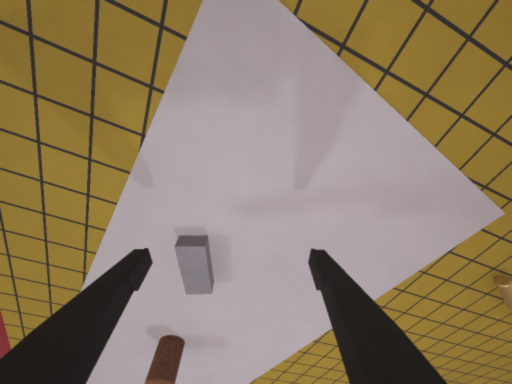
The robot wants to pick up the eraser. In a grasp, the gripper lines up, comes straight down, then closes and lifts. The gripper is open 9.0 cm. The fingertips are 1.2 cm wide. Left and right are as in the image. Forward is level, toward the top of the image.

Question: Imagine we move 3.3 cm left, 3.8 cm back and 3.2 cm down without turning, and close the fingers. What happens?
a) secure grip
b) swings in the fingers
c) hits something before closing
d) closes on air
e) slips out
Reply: a

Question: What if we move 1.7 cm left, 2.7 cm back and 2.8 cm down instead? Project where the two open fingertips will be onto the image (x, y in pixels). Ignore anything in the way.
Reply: [153, 253] and [273, 253]

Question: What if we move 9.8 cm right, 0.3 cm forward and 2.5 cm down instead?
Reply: [313, 221] and [443, 221]

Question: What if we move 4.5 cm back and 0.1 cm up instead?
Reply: [166, 305] and [301, 304]

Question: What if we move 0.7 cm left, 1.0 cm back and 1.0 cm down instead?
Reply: [149, 254] and [292, 254]

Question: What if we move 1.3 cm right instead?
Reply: [173, 254] and [331, 254]
